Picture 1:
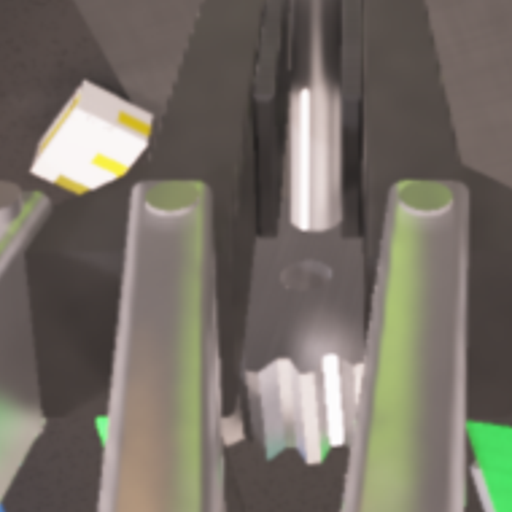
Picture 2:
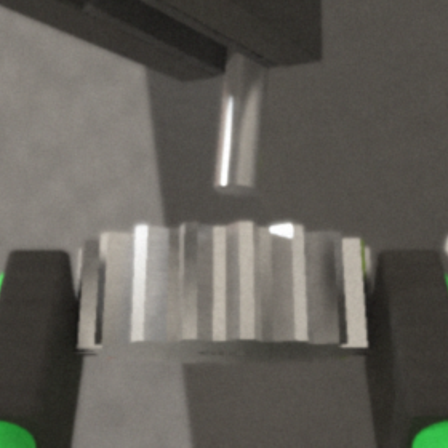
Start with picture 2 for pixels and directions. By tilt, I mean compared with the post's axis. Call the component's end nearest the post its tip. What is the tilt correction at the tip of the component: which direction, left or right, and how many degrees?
Right, 5°

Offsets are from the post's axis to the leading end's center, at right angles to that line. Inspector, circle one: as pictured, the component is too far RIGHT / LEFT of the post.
Left

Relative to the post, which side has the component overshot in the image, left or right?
Left

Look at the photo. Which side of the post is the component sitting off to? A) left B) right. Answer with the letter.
A
